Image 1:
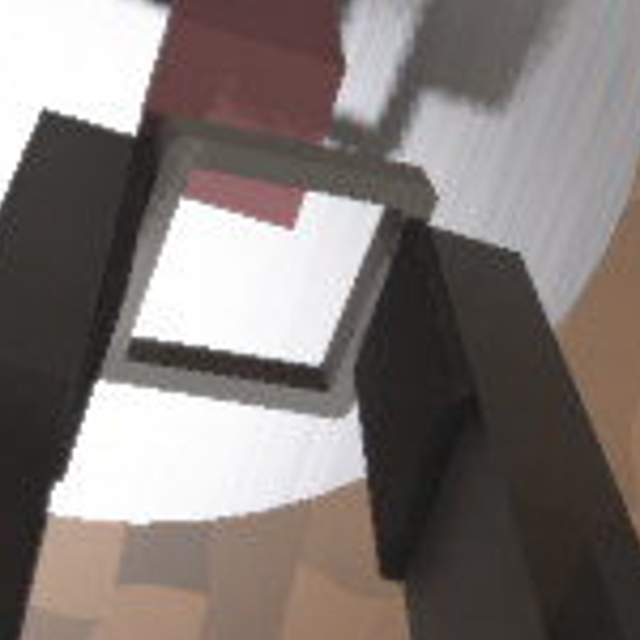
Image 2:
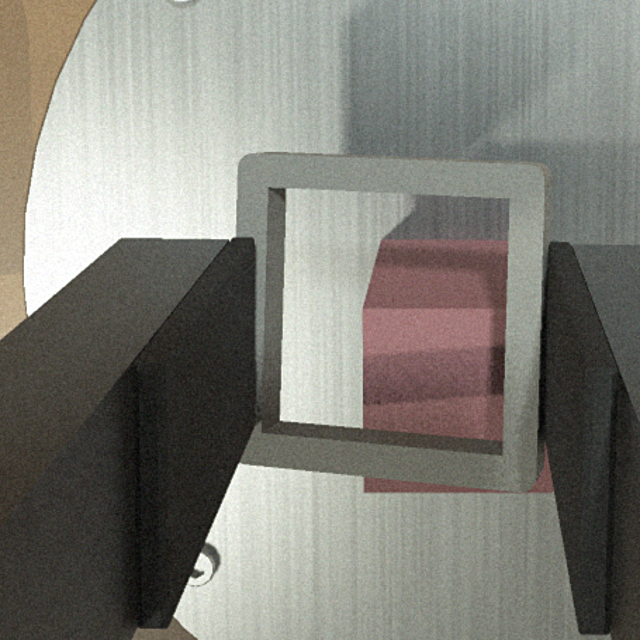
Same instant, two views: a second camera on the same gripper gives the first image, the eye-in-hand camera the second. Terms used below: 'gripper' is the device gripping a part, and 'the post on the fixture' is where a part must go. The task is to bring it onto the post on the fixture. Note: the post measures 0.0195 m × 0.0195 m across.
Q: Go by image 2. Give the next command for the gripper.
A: Swing the part's rear end 14° to the right and 6° further from the camera, pivoting on its leading end. Shift the part 7 mm to the right and 11 mm further from the camera. Then guide it straight on.
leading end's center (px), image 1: (255, 259)
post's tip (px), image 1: (234, 125)
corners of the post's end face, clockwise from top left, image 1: (174, 16), (347, 68), (293, 231), (123, 181)
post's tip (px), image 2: (458, 401)
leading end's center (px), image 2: (397, 310)
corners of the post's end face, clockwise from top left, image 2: (362, 308), (555, 308), (553, 493), (363, 492)
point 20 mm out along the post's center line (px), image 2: (458, 484)
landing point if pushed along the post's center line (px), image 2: (400, 292)
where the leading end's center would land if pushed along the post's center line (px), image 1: (255, 235)
